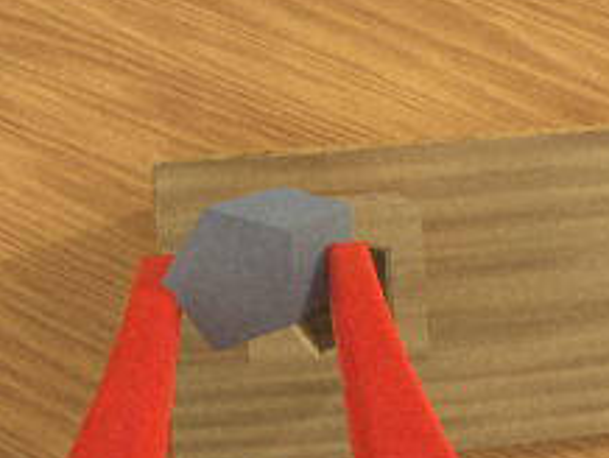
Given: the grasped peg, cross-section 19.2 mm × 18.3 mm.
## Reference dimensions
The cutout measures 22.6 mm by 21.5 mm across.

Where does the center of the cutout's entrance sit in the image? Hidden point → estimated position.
(335,293)

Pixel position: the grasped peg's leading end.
(302,243)

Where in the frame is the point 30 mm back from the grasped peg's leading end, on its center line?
(252,269)

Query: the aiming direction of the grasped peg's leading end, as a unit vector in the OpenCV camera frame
[0.28, 0.02, 0.96]

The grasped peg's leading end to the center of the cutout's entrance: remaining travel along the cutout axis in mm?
Unclear from nearly end-on: about 11 to 33 mm. A look from the side would help.

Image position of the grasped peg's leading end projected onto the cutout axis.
(343,313)

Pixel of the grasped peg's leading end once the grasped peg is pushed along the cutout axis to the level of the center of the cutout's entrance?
(299,230)

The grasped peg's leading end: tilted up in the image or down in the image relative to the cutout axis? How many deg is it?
up, 1°

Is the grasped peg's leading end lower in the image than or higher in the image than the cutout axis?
higher

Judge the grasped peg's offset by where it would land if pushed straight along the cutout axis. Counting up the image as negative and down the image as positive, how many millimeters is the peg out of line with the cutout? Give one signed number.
-11.8 mm
